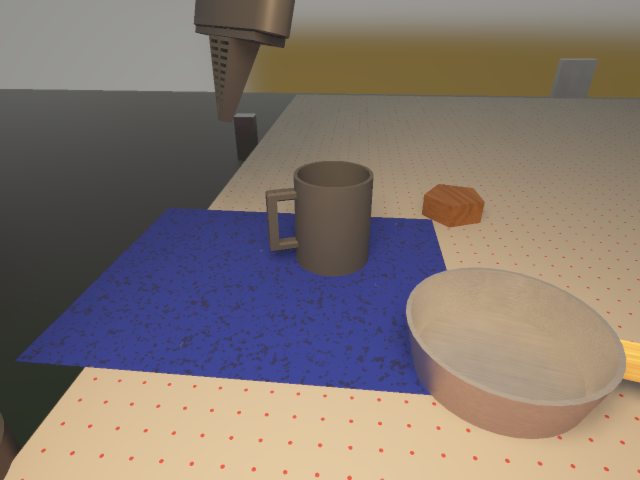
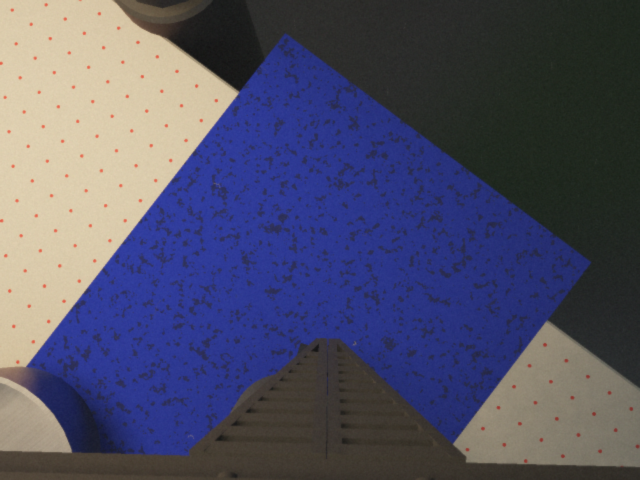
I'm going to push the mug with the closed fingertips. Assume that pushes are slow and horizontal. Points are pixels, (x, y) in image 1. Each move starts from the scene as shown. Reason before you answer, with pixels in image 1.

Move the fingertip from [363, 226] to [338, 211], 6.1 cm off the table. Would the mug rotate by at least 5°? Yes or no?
Center of mass: [326, 223]
The line of the push goes through the center of mass.
That leaves almost no lever to turn it.
Answer: No

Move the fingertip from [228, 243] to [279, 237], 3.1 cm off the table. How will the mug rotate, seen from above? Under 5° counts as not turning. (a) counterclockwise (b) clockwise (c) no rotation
Center of mass: [326, 223]
The line of the push goes through the center of mass.
That leaves almost no lever to turn it.
Answer: c
